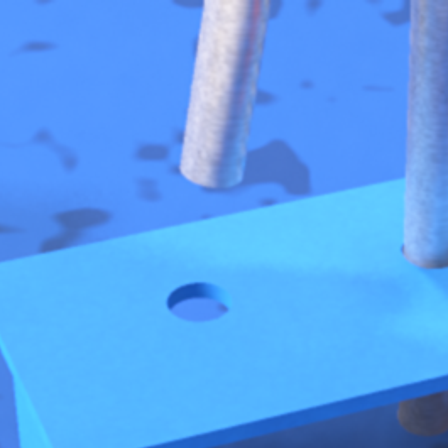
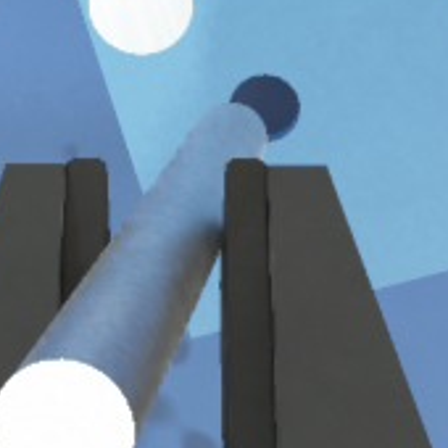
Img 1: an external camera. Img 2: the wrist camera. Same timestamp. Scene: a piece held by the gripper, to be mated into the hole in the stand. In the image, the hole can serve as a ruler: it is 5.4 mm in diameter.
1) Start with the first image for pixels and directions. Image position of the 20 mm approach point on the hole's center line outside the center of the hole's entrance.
[191, 95]

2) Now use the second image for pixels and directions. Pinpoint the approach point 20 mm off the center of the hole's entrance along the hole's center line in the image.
[264, 202]

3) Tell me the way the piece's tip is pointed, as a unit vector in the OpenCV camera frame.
[0.14, -0.11, 0.98]

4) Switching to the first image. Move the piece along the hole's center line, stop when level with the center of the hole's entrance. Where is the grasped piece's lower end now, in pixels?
[215, 284]

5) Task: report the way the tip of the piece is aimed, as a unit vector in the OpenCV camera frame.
[-0.21, 0.79, 0.58]

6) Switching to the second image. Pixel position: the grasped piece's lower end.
[230, 138]

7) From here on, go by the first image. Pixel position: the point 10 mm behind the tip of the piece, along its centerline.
[229, 60]

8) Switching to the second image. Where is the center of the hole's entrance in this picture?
[264, 108]

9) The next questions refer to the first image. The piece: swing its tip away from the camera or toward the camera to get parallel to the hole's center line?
Away

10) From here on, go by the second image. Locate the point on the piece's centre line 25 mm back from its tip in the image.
[190, 208]

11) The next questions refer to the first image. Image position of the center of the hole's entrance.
[199, 302]

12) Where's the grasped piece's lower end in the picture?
[211, 171]

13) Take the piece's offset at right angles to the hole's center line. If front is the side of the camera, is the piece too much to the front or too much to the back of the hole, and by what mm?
Too much to the back, 2.4 mm.

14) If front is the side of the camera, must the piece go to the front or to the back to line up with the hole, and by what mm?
To the front, 2.4 mm.

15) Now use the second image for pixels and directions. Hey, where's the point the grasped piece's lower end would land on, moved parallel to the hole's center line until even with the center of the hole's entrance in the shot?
[233, 90]

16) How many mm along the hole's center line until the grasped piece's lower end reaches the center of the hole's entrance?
11.3 mm

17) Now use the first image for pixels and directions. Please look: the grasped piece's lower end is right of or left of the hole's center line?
Right

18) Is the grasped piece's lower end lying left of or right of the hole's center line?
Right

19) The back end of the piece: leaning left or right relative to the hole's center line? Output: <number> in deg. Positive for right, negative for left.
9

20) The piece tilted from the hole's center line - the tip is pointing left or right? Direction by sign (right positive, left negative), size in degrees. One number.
-9

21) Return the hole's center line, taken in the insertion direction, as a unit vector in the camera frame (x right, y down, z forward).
[-0.06, 0.75, 0.66]
